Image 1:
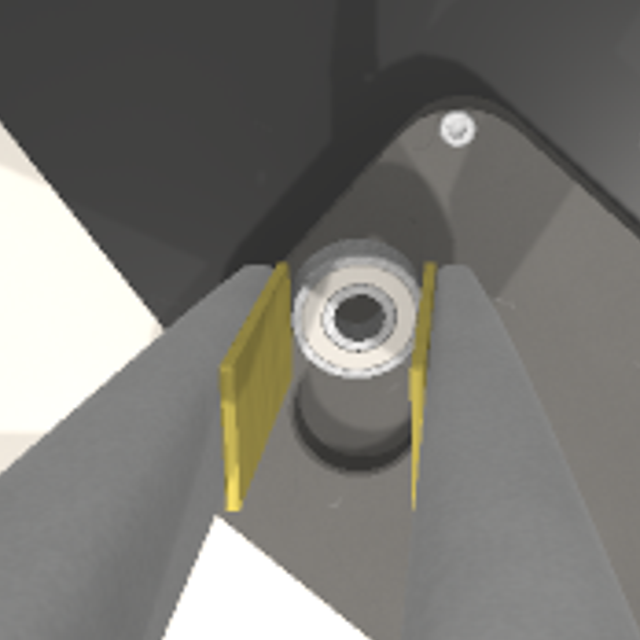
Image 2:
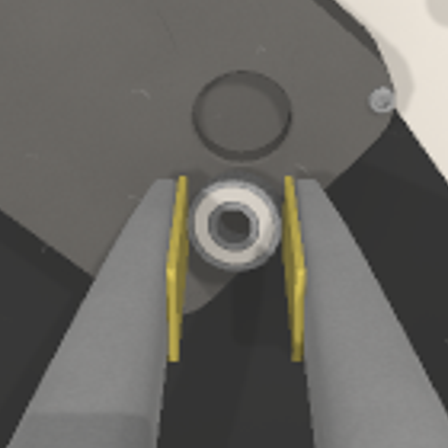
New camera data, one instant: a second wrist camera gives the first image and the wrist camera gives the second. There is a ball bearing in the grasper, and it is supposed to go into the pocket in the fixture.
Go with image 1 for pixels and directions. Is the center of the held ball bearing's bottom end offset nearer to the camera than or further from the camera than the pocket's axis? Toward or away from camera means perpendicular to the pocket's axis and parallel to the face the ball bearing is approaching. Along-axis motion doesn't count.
nearer
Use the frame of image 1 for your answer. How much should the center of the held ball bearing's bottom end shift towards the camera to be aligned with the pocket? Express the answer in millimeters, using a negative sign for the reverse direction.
-18.1
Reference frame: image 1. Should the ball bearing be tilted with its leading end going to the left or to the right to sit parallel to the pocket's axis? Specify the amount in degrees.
12° right
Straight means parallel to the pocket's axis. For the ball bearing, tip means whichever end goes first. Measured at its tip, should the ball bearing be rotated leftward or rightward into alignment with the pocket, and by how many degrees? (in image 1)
Rightward, 12°
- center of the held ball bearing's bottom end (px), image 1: (356, 300)
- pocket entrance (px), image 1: (357, 412)
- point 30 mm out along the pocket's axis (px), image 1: (331, 500)
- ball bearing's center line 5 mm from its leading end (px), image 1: (359, 315)
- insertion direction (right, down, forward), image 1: [0.01, -0.17, 0.98]
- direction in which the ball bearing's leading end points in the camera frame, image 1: [-0.16, -0.32, 0.94]
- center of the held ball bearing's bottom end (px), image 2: (238, 216)
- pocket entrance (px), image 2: (242, 119)
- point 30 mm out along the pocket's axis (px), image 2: (244, 187)
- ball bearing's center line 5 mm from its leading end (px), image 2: (234, 224)
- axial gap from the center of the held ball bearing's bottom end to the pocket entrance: 5.0 mm
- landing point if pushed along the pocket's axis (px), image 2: (238, 204)
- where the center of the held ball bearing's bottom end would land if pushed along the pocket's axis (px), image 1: (360, 291)
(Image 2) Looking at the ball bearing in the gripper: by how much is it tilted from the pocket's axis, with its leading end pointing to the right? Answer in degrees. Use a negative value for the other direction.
9
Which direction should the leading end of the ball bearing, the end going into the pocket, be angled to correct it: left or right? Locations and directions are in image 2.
left
